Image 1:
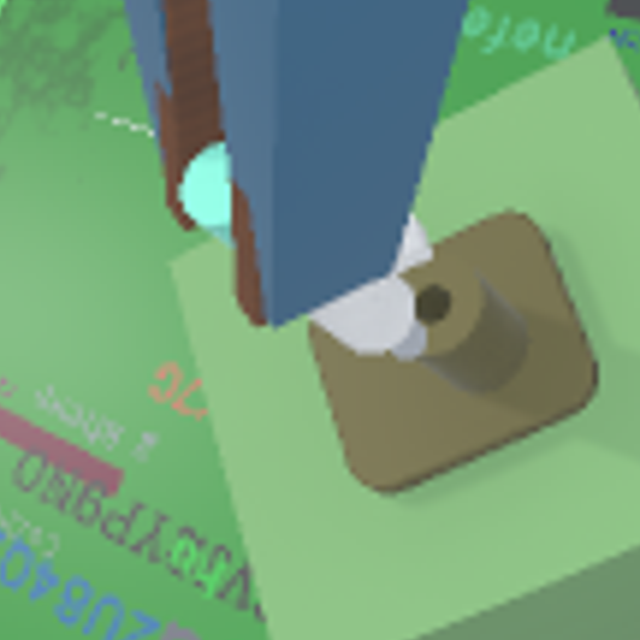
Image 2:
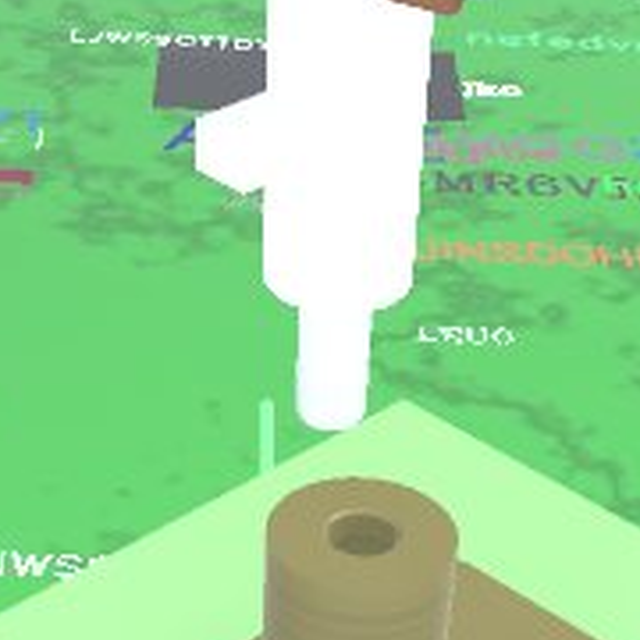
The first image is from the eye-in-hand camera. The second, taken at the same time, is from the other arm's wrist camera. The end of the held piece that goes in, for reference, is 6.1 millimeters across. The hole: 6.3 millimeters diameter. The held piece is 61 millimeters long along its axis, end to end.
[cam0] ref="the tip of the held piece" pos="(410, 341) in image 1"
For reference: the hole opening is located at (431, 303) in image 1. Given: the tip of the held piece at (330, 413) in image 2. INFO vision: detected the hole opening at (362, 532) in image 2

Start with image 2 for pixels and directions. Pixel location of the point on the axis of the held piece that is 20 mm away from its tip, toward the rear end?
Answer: (340, 205)

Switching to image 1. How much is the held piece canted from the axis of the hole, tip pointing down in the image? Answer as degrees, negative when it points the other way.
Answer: 1

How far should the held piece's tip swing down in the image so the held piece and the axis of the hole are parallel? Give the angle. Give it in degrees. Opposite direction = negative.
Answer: -1

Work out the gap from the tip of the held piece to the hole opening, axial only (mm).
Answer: 7

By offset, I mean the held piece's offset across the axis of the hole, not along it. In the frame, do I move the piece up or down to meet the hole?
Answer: up

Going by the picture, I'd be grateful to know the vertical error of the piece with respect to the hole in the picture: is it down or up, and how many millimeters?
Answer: Down, 8 mm

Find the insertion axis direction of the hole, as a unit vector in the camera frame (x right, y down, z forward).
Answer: [0.45, 0.37, 0.81]

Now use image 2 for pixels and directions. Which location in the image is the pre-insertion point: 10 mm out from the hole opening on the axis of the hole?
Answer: (369, 436)

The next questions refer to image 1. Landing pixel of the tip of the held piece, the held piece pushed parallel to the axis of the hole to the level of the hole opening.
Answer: (427, 354)

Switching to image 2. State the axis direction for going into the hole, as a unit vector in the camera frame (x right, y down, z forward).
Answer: [-0.06, 0.75, 0.65]

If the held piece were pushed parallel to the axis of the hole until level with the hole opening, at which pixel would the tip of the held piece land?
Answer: (326, 480)

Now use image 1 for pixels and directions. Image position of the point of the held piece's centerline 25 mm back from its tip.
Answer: (344, 286)
